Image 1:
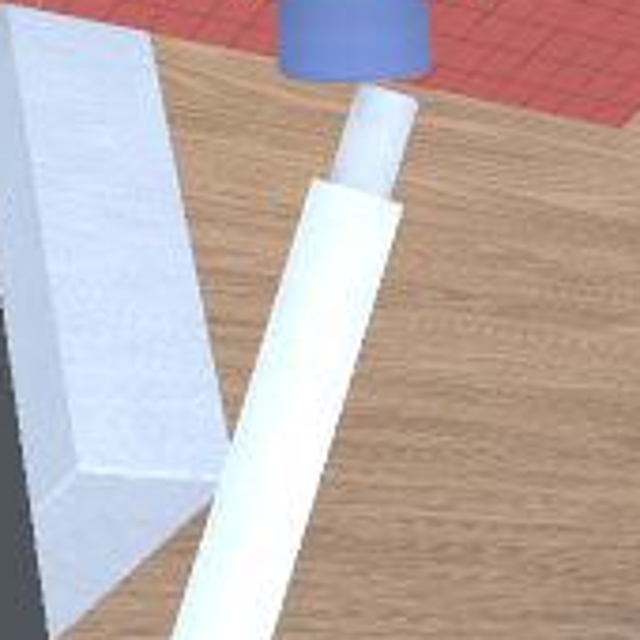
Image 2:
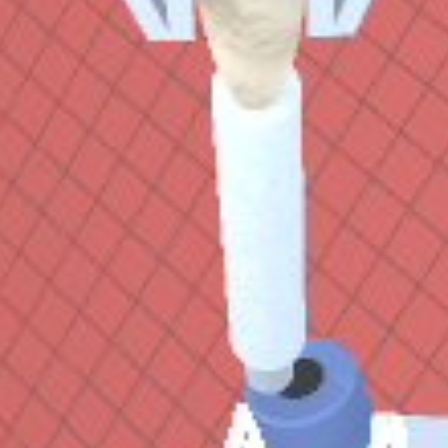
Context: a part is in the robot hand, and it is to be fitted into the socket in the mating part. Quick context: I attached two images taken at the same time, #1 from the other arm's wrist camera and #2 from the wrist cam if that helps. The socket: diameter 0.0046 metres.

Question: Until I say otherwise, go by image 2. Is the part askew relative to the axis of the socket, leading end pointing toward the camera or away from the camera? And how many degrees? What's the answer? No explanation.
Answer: away, 20 degrees
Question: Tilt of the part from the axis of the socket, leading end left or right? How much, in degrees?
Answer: left, 9 degrees
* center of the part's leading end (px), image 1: [388, 92]
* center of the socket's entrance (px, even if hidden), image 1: [354, 73]
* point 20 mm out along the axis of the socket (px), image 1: [362, 363]
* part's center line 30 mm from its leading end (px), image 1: [256, 523]
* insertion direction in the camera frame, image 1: [-0.03, -0.99, -0.17]
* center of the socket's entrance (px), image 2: [299, 378]
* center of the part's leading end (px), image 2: [269, 372]
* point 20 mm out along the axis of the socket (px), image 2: [234, 219]
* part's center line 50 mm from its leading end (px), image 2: [254, 58]
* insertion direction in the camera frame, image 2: [0.27, 0.68, 0.68]
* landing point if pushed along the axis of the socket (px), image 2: [273, 381]
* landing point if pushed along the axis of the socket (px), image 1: [388, 73]
